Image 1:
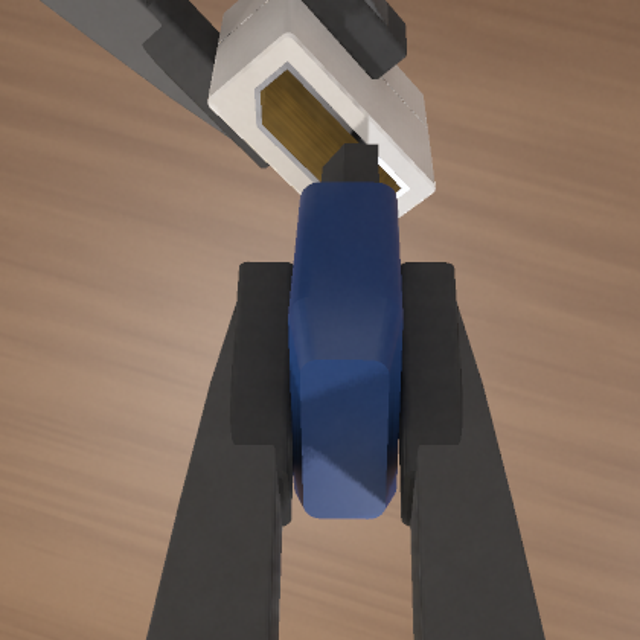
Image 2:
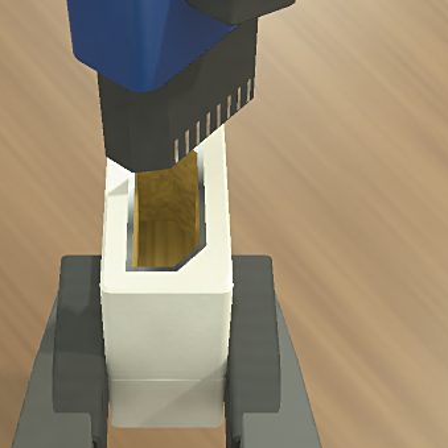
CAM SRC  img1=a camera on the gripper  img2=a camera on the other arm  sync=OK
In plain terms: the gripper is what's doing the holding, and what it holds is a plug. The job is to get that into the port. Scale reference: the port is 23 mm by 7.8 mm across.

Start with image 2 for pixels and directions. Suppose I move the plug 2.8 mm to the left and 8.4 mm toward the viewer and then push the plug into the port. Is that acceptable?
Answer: No. Swing the plug's tail end 4° away from the viewer, pivoting on its leading end. Turn it 41° anticlockwise, as seen from its tail end. Then make that move, and guide it straight in.
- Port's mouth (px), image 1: [324, 148]
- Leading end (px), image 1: [349, 220]
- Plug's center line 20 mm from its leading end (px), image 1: [348, 300]
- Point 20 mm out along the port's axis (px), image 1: [324, 230]
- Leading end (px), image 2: [190, 120]
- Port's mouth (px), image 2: [166, 196]
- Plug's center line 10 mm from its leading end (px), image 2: [189, 55]
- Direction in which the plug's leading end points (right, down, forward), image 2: [0.03, 0.58, 0.81]
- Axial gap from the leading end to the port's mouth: 4.8 mm
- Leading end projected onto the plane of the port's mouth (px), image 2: [189, 151]
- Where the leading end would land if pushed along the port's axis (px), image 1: [349, 201]
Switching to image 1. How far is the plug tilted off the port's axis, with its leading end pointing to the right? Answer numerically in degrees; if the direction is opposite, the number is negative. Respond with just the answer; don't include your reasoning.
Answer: 1
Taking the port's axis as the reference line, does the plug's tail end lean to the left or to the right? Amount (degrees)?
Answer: 1° left
